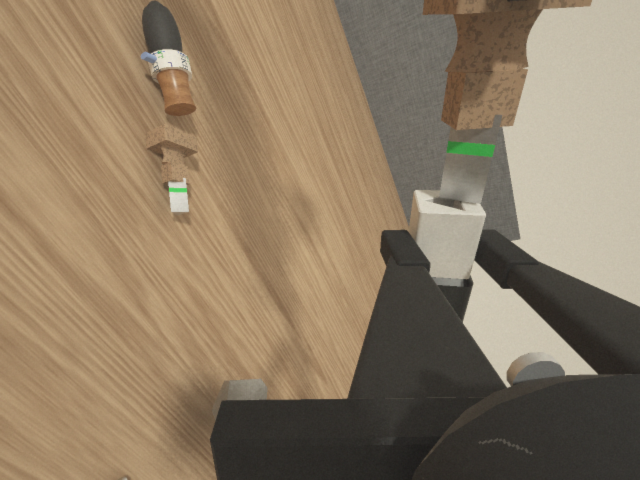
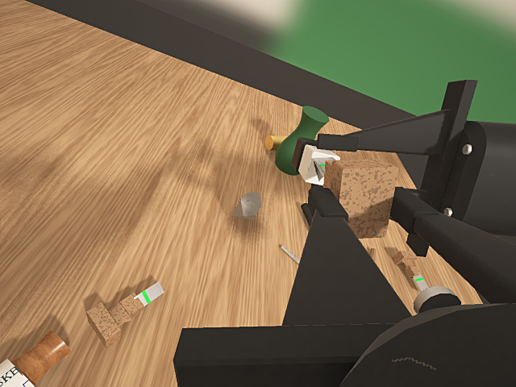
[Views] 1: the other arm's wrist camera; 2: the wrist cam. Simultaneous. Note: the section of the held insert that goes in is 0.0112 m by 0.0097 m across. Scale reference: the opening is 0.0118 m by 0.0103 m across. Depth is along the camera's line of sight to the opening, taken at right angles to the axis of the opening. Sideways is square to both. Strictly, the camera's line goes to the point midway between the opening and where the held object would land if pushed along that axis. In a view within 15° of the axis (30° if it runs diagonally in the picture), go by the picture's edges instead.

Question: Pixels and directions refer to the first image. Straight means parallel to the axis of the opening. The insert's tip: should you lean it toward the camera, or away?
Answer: toward

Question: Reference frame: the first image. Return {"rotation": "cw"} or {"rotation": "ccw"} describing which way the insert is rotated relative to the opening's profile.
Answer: {"rotation": "ccw"}

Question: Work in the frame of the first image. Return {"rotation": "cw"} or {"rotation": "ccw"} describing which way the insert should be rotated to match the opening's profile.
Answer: {"rotation": "cw"}

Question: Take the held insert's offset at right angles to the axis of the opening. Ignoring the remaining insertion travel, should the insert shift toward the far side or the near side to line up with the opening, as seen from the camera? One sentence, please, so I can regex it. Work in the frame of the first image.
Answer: It should shift toward the near side.

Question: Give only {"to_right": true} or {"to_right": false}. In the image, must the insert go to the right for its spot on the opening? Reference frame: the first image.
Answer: {"to_right": false}
